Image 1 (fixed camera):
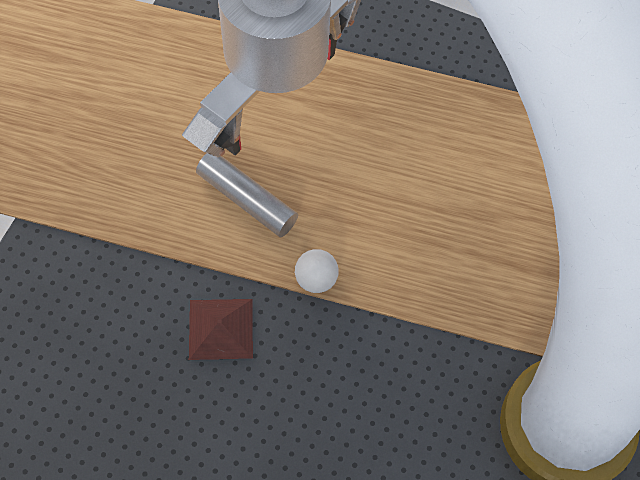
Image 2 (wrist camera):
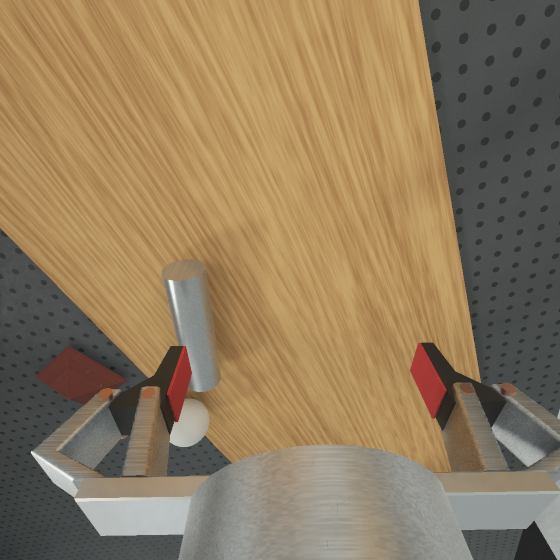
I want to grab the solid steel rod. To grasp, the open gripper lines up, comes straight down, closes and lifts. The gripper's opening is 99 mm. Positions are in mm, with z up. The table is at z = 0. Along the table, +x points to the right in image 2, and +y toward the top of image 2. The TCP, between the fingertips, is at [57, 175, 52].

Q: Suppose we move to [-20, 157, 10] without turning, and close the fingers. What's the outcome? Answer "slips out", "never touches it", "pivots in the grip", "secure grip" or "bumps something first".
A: secure grip

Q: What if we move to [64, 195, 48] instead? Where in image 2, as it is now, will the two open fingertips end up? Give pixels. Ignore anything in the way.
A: [201, 316] and [437, 313]

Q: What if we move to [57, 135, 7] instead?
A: [215, 351] and [373, 349]

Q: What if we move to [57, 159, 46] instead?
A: [197, 373] and [401, 370]
